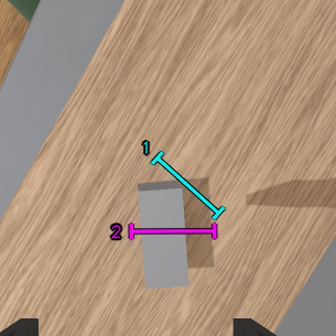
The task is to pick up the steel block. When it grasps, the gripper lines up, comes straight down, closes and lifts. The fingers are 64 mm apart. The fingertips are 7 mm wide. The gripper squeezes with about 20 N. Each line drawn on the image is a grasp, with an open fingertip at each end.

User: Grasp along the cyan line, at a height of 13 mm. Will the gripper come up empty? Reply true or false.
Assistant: true
